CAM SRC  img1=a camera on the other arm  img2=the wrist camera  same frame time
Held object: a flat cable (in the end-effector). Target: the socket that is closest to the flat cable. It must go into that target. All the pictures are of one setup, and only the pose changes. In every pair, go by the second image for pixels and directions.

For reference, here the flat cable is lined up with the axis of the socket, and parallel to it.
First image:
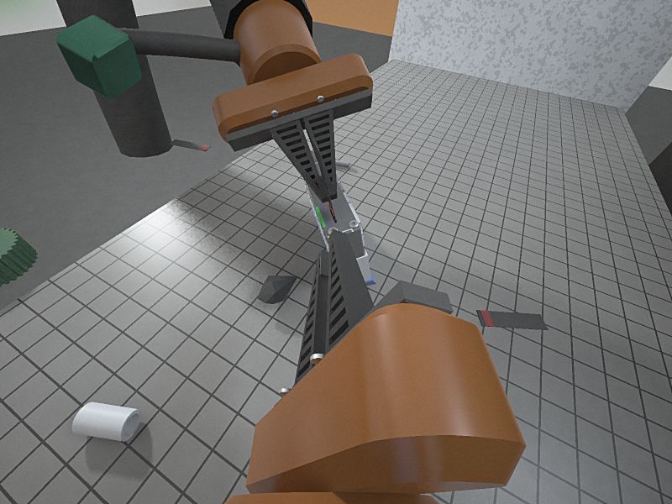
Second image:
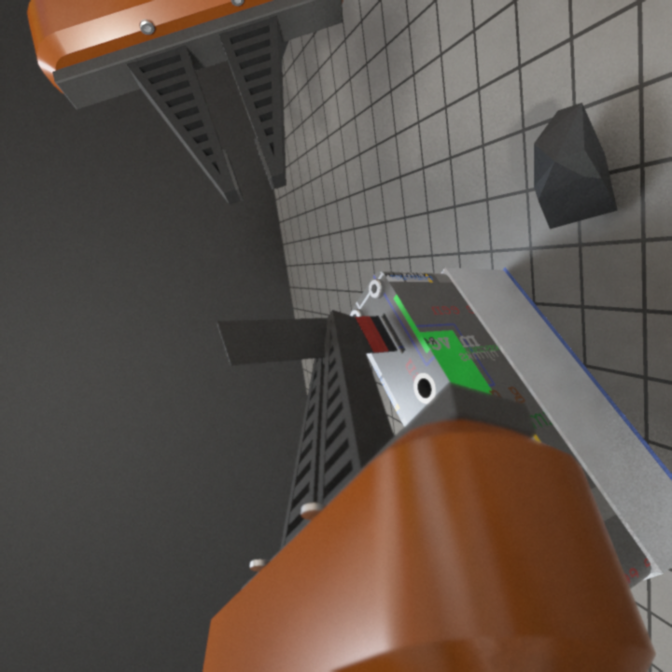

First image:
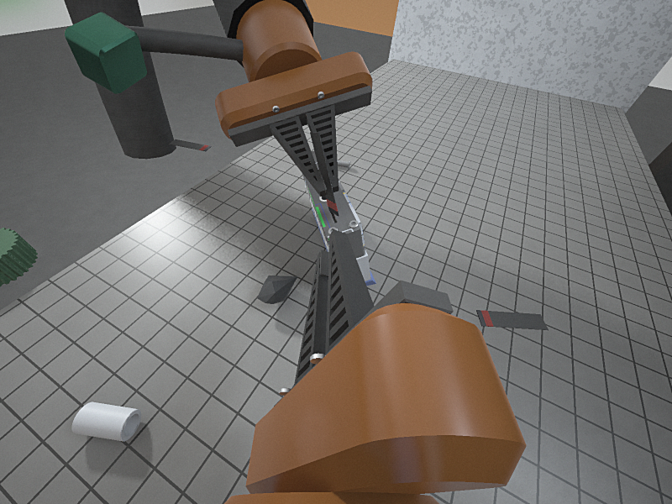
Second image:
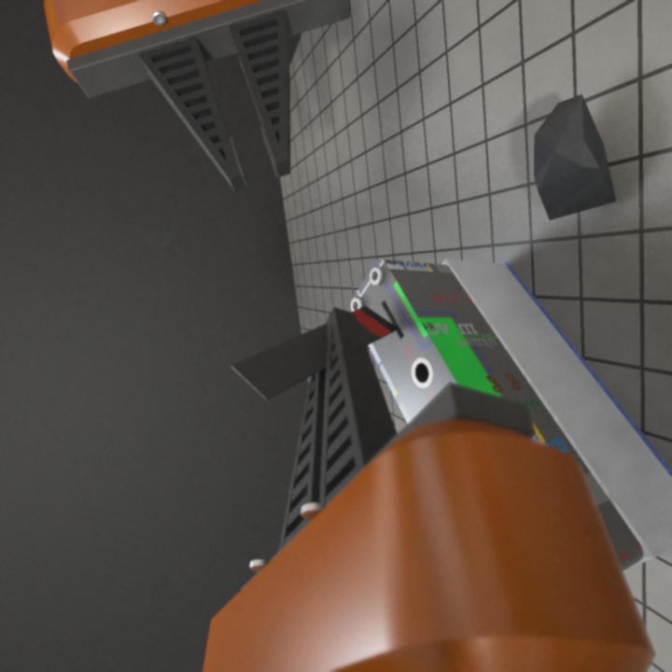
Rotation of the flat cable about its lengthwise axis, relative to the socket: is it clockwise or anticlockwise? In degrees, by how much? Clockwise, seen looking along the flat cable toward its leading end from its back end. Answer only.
Anticlockwise, 14°
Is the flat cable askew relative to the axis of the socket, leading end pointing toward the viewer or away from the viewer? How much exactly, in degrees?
Away, 12°
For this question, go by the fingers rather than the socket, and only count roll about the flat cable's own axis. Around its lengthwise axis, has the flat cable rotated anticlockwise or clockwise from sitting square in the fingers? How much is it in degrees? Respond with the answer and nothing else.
Anticlockwise, 15°
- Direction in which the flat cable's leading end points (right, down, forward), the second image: [0.67, -0.33, 0.66]

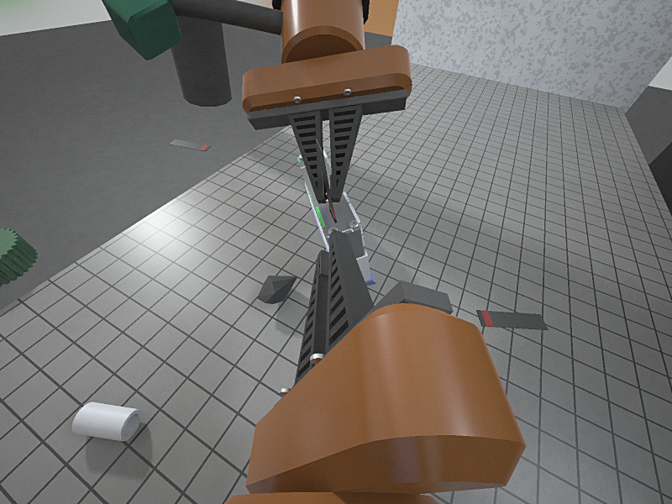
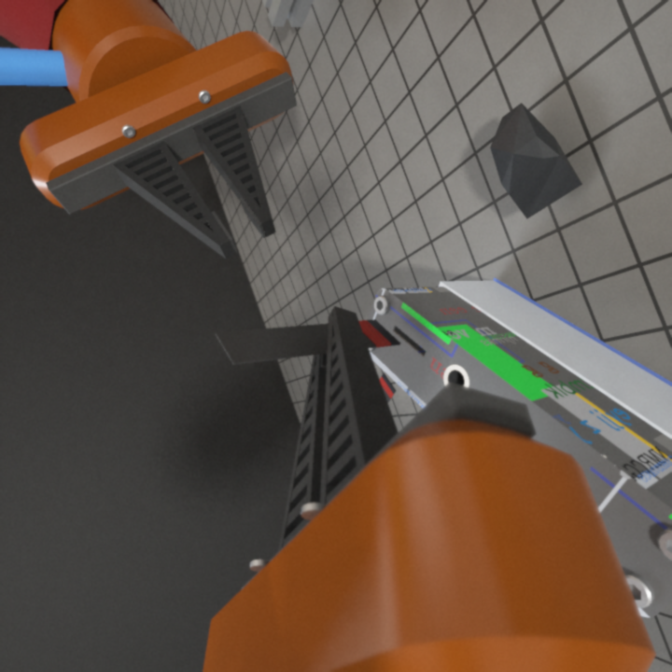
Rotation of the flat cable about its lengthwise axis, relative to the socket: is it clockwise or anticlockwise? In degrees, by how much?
0°
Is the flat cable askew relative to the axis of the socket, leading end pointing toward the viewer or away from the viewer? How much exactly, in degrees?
Toward, 3°
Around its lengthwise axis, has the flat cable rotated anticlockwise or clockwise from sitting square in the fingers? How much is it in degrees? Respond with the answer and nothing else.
Anticlockwise, 18°
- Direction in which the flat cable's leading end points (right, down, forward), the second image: [0.83, -0.08, 0.55]

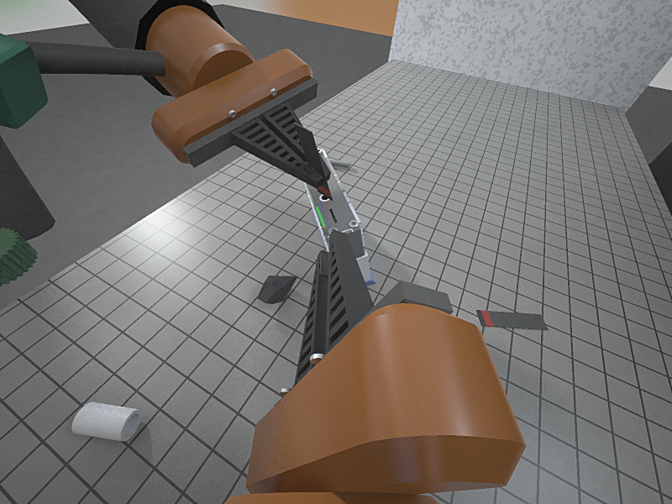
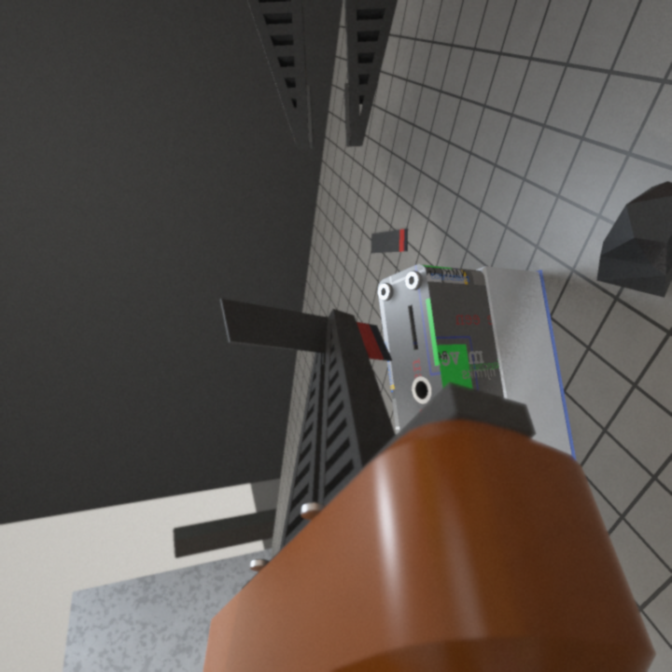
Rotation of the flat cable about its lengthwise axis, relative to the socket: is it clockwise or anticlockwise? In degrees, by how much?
Anticlockwise, 28°
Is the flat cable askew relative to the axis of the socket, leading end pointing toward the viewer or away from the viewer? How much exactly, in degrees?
Away, 2°
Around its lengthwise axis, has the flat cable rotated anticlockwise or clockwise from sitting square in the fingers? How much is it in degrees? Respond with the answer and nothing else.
0°
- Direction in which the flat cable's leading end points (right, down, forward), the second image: [0.80, 0.12, 0.59]

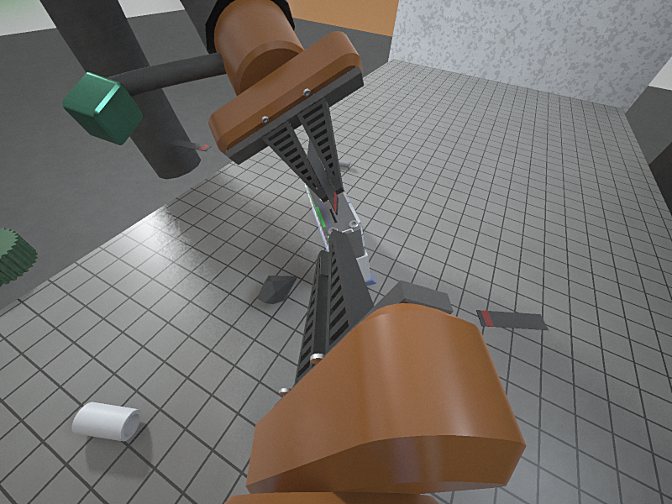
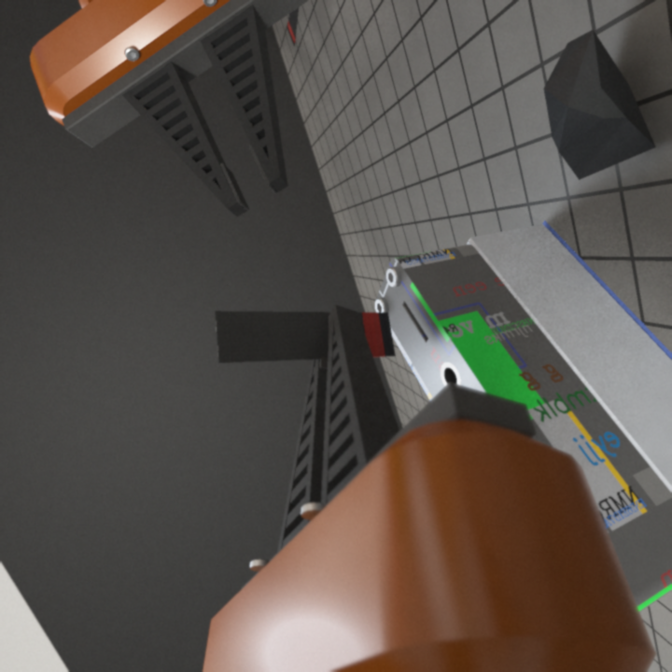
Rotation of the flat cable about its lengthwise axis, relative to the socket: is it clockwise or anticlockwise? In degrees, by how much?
Clockwise, 22°
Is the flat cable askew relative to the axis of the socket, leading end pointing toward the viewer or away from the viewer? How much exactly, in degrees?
Away, 5°
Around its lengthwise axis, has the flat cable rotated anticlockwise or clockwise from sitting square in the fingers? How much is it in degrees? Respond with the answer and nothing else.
Clockwise, 23°
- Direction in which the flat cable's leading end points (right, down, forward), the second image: [0.90, -0.01, 0.44]

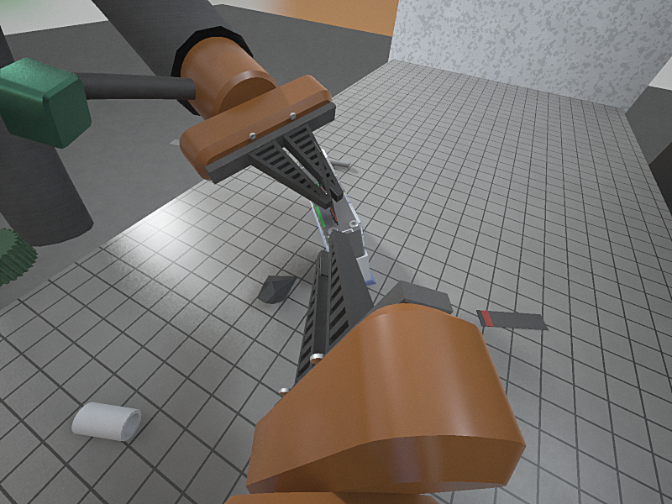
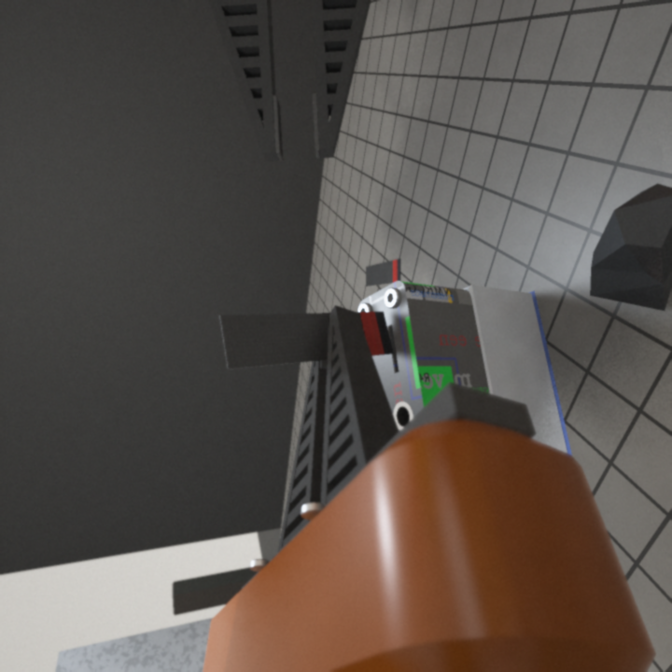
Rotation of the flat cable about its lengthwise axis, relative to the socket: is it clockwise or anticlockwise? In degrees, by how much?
Anticlockwise, 2°
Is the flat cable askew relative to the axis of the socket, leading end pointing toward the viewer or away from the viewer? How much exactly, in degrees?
Away, 1°
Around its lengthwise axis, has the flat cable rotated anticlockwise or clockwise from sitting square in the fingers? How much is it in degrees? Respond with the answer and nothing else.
Clockwise, 22°
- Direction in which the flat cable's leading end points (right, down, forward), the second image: [0.83, -0.05, 0.55]
